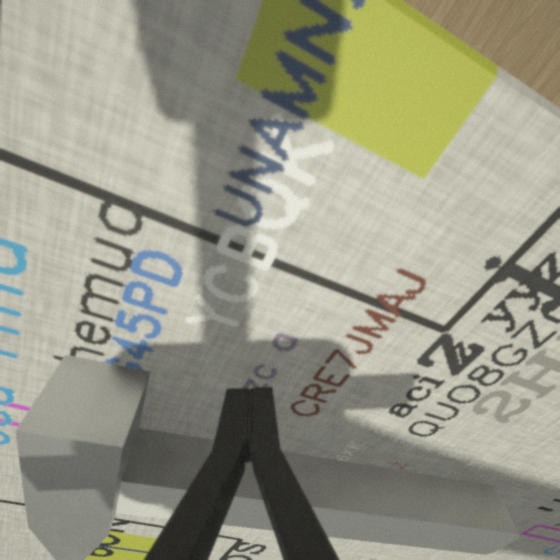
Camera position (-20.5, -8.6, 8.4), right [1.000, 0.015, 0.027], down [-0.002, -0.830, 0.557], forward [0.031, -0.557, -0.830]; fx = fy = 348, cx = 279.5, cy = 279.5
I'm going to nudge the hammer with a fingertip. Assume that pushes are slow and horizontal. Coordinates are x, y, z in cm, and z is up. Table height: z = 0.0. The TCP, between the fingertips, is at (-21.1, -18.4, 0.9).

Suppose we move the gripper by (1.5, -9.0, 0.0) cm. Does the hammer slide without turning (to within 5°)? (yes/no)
no

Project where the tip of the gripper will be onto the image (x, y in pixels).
(288, 518)

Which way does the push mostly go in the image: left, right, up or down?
down

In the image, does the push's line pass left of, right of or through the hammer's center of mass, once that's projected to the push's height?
Right of it

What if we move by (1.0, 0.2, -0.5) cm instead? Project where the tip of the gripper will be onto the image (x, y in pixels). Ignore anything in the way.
(278, 383)
